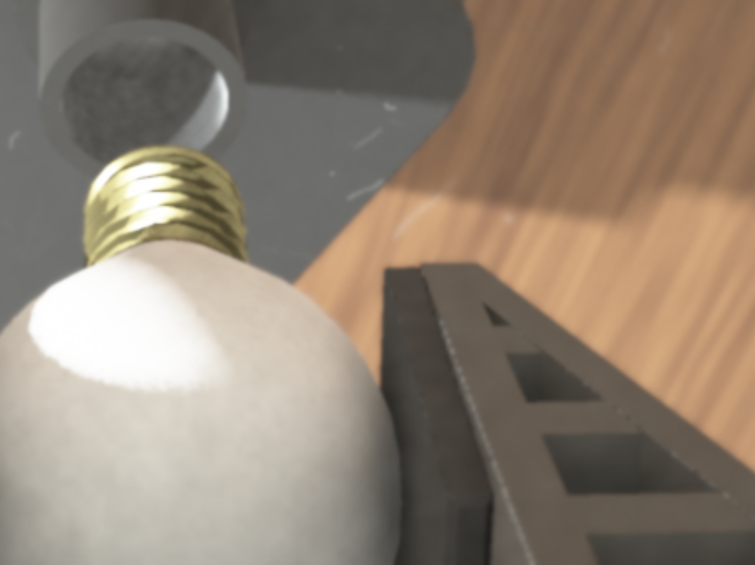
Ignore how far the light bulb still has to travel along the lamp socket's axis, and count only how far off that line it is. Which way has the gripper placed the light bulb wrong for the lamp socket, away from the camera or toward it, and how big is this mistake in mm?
Away from the camera, 5 mm.

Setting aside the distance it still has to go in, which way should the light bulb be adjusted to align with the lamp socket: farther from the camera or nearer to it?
Nearer

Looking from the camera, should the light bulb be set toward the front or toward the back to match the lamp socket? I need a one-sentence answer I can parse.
It should be set toward the front.

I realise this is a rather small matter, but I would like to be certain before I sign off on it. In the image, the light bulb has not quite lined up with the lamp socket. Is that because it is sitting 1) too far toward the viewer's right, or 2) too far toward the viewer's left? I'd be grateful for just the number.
1

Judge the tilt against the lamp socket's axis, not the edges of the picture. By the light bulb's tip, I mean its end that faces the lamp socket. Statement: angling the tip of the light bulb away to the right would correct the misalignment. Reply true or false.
false

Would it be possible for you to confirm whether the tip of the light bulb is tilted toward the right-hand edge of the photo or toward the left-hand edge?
It is tilted toward the right-hand edge.

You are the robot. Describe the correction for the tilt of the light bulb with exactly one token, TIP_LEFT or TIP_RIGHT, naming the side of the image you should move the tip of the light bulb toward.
TIP_LEFT

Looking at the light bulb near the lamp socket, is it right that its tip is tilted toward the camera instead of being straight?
No

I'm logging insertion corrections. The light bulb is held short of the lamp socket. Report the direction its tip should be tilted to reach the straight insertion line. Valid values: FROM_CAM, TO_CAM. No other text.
TO_CAM

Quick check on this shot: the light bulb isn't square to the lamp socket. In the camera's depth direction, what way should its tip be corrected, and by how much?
Toward the camera, 5.3°
